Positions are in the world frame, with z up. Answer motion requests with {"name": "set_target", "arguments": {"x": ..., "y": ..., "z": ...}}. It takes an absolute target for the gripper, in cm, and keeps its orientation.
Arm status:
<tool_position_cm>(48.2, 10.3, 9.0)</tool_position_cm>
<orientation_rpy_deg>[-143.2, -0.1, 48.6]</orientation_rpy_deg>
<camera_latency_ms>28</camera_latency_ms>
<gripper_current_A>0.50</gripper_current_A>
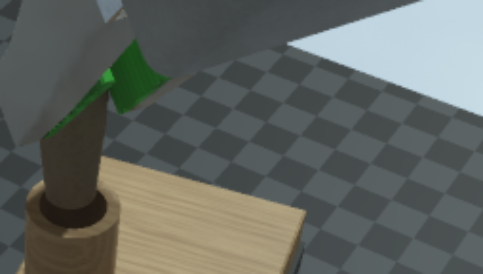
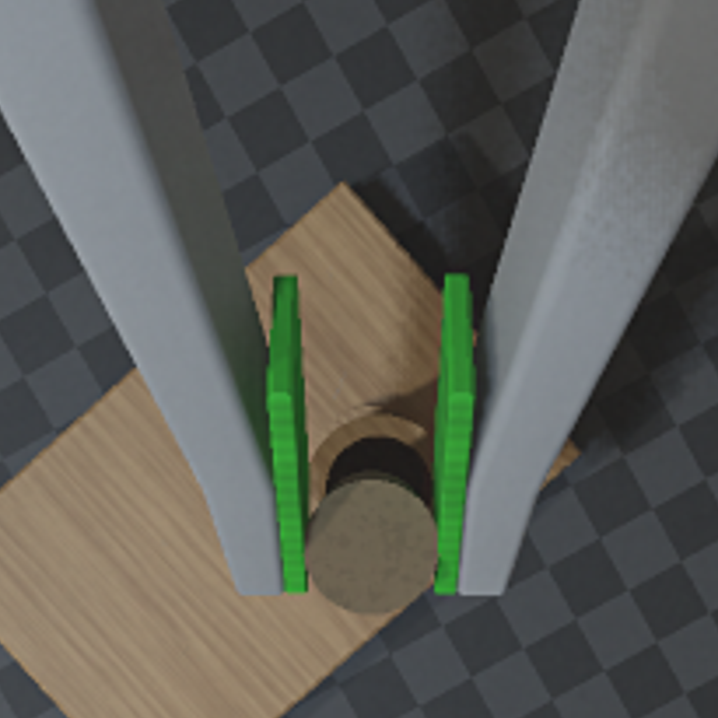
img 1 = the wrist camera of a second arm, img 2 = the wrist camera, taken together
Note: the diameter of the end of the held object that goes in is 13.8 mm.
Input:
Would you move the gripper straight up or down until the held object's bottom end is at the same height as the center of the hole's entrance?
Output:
{"name": "set_target", "arguments": {"x": 48.2, "y": 10.3, "z": 9.0}}
